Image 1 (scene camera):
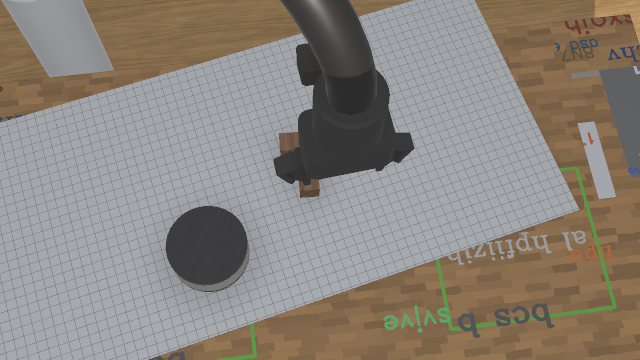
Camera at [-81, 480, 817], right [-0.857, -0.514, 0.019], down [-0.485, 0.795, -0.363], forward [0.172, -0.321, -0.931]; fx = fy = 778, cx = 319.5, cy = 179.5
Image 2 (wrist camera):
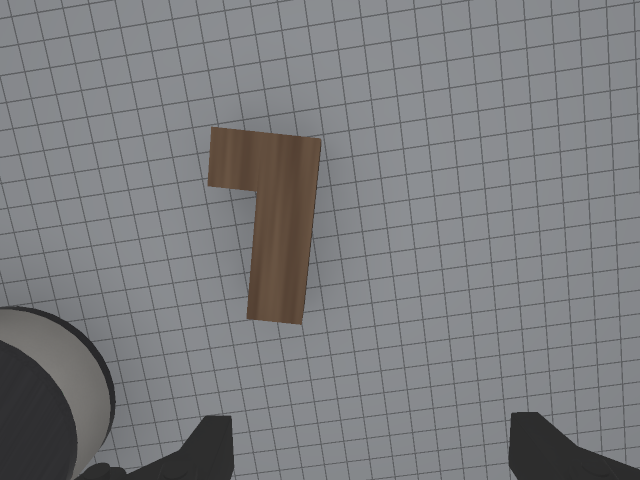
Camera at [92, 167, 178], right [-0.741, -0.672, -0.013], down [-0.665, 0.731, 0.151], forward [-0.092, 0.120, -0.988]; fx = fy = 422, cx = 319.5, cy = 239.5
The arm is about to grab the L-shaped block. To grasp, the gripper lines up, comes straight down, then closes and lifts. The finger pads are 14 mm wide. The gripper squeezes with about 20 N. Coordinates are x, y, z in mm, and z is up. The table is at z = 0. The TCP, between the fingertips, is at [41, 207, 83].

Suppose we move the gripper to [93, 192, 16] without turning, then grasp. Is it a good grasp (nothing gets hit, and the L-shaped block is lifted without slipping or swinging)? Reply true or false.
true
